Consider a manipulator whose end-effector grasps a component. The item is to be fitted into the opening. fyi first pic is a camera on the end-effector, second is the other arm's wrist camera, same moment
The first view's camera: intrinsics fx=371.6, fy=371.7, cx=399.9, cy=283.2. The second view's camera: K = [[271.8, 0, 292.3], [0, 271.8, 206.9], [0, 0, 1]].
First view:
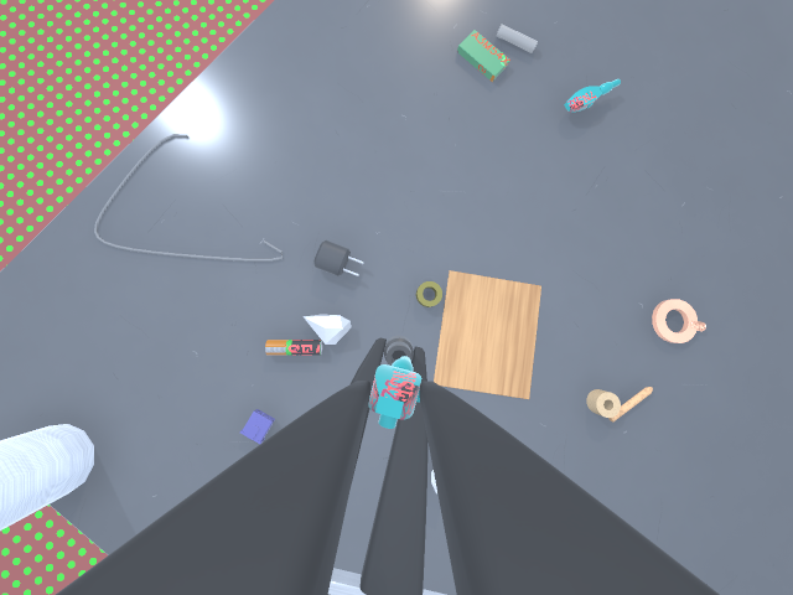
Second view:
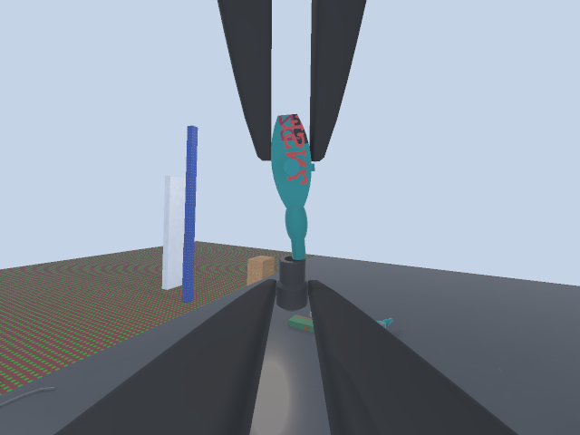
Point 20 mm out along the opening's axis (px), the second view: [293, 218]
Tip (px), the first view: [404, 362]
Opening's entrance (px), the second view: [292, 258]
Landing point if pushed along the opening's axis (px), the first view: [404, 361]
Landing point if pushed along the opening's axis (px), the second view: [299, 259]
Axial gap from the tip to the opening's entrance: 1 mm
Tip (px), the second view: [299, 257]
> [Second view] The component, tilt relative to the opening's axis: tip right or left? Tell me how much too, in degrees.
Right, 5 degrees
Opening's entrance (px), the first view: [399, 357]
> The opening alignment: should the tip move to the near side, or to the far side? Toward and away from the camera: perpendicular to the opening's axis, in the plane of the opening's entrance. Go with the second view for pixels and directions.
Far side
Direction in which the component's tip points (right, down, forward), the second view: [0.08, 0.98, 0.17]
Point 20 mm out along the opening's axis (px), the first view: [399, 367]
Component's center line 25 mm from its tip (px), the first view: [400, 375]
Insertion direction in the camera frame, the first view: [-0.01, -0.01, 1.00]
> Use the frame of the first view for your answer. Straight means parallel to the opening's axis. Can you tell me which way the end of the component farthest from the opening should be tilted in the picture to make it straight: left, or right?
Right
